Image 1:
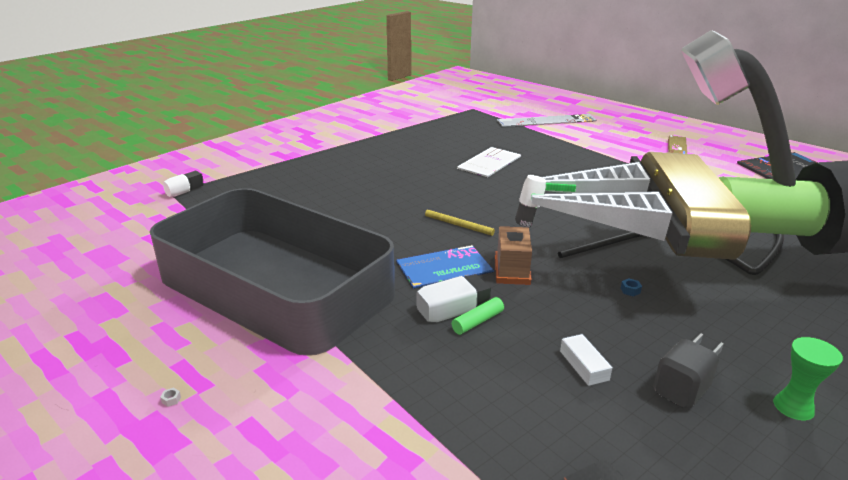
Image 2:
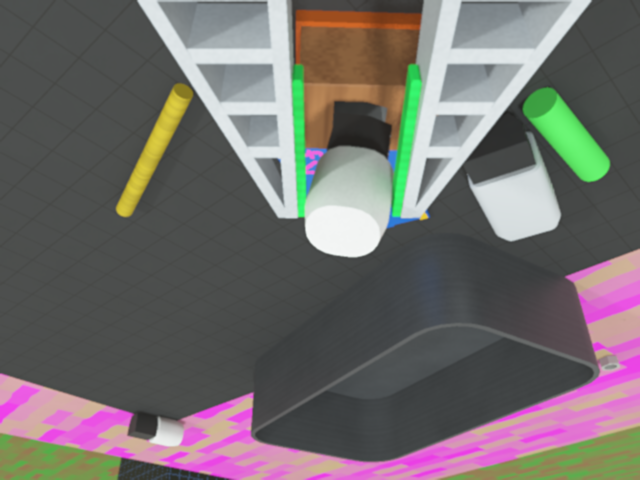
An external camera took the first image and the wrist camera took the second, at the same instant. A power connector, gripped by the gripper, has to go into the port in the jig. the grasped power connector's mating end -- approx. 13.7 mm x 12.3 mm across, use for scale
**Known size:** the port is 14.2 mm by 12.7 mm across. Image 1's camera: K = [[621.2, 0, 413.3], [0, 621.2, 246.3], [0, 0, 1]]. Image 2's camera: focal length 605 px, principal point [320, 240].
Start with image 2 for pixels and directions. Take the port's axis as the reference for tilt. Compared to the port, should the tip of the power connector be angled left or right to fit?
Left.
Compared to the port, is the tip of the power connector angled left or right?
Right.
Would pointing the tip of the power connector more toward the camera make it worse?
No
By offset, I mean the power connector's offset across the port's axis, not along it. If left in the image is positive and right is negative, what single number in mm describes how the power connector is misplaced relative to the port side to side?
-1 mm
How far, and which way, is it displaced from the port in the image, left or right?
1 mm right
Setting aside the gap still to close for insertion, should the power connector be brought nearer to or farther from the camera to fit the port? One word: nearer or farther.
farther
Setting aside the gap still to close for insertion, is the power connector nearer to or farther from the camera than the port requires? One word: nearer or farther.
nearer
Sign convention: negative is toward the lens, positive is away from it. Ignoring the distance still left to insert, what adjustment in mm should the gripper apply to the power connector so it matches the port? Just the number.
5
